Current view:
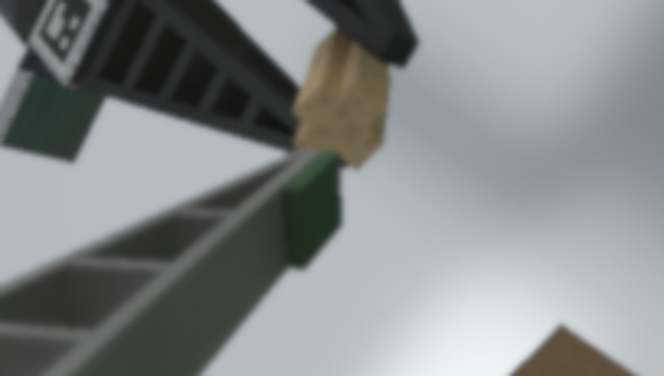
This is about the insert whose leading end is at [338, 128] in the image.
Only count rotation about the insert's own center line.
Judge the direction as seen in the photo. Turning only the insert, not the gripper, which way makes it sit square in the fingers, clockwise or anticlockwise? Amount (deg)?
Anticlockwise, 15 degrees
